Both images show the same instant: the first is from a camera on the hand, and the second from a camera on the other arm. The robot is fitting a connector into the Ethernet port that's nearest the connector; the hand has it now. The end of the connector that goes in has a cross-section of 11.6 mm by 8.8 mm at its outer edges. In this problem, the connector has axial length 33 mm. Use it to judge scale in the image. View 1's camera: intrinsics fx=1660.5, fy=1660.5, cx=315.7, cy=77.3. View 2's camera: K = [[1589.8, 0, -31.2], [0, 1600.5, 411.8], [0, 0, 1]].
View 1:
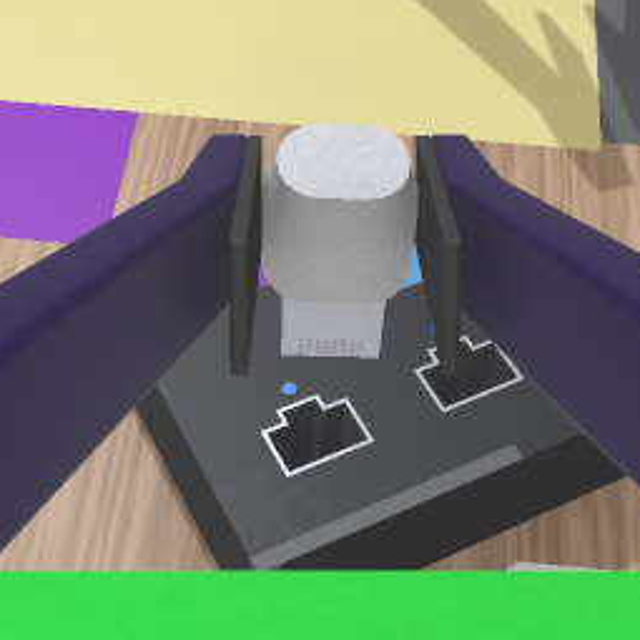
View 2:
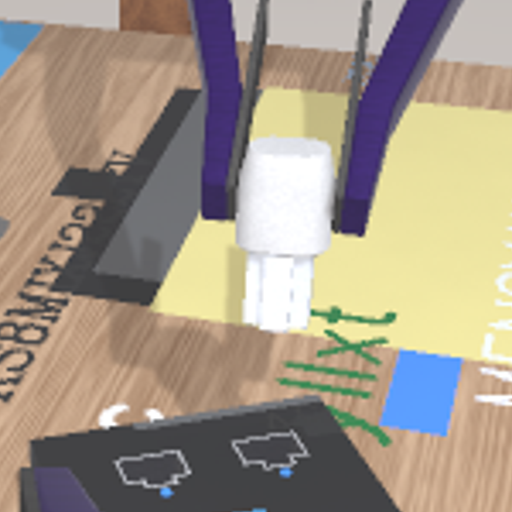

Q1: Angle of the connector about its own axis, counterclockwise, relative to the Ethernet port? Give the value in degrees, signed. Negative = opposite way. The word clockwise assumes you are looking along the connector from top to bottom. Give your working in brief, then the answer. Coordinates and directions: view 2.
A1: Across its bottom, its midline runs from [245, 316] to [308, 322]
Matched to the Ethernet port, that would run from [247, 323] to [306, 316]
So it's rolled about 27° clockwise
So: -27
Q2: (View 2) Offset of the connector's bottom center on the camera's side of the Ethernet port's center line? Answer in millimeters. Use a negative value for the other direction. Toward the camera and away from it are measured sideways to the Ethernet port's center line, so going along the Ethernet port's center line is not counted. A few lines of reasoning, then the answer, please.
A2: View 2: bottom at [276, 319], Ethernet port at [269, 448]
View 1: bottom at [329, 333], Ethernet port at [317, 436]
Let g be the gap along the axis, d the offset away from view 2's camera, and s the offset to the right in view 2
s ≈ -0.5 mm
In view 2 it looks 23.8 mm out along the axis: 0.81 g + 0.58 d = 23.8
In view 1 it looks 12.2 mm out along the axis: 0.58 g - 0.81 d - 0.08 s = 12.2
Solving: g = 26.5 mm, d = 4.0 mm
So: -4.0
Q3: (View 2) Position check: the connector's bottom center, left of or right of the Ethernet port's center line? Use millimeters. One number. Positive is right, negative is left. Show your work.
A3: Bottom at [276, 319], Ethernet port at [269, 448]
Gap along the axis ≈ 26.4 mm
Pushed straight in, it lands at [267, 436]
Its miss has a component of 2.7 px left
Scale that way ≈ 5.24 px/mm
Offset = 2.7 / 5.24 = 0.5 mm
So: -0.5
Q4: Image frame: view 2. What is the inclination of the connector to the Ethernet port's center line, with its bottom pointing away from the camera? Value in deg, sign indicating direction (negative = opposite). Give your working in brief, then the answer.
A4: If it were straight, the connector would be seen about 59° from end-on
It's seen about 65° from end-on
Its top leans 65 - 59 = 6° away from the camera, so its bottom points towards the camera
So: -6
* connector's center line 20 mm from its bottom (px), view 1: [337, 235]
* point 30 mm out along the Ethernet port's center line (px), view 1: [324, 289]
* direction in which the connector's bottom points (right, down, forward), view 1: [-0.04, 0.66, 0.75]
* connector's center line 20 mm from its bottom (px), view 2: [284, 218]
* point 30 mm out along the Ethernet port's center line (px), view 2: [280, 314]
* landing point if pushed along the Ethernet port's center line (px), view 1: [323, 461]
